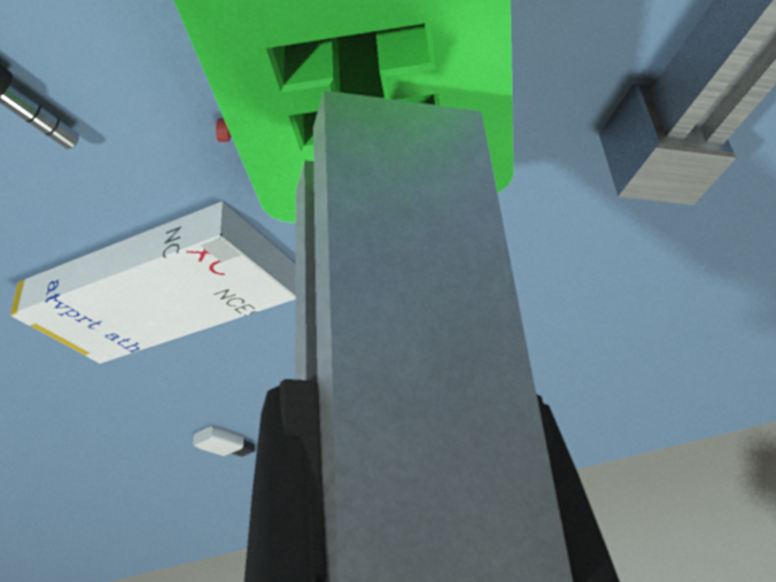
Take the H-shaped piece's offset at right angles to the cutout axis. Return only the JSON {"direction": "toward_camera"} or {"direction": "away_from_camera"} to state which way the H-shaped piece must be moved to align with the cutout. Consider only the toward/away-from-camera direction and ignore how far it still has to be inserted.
{"direction": "toward_camera"}
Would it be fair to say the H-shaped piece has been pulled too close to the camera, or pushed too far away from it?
pushed
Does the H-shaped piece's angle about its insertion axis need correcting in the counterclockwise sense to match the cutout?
Yes.
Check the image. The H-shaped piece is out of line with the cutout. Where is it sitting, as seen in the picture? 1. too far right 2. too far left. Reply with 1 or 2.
1
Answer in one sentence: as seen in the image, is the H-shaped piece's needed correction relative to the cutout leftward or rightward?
Its needed correction is leftward.
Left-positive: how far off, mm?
-4.0 mm
